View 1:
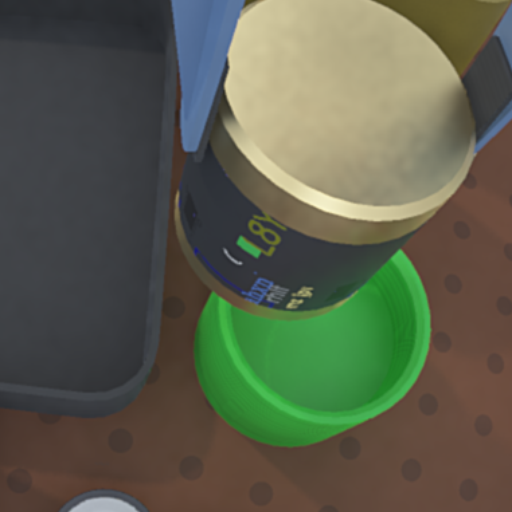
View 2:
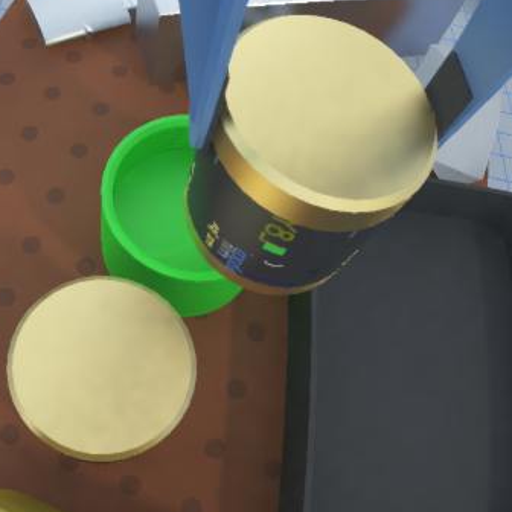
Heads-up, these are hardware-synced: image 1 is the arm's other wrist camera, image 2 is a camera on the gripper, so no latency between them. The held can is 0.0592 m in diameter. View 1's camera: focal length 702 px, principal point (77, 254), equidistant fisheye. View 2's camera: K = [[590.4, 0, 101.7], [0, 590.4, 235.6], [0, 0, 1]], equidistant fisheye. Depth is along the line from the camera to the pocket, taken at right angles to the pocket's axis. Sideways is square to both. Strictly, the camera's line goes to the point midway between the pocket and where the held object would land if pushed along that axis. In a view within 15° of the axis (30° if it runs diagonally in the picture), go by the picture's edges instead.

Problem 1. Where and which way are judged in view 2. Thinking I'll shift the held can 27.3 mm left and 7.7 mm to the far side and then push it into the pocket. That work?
Yes. It's already straight, so go ahead.
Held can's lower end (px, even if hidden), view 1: (277, 222)
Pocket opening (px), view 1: (329, 310)
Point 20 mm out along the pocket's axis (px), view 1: (352, 288)
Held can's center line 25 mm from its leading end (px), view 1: (301, 179)
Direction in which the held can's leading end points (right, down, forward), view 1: [0.00, 0.39, 0.92]
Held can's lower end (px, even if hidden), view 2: (270, 212)
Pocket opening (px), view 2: (195, 191)
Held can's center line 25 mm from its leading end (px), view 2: (291, 176)
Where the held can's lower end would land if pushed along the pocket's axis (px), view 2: (254, 238)
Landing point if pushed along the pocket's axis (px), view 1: (258, 254)

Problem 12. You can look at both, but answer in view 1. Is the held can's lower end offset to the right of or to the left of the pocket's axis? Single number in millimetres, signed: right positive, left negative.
-21.1
